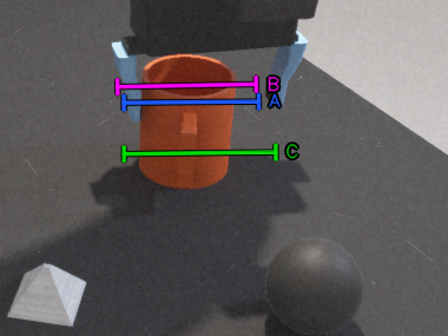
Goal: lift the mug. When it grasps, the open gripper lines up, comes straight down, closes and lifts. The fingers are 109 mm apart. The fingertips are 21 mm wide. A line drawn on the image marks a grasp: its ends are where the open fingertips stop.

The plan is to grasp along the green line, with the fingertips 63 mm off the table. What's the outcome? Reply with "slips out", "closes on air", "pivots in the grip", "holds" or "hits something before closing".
closes on air
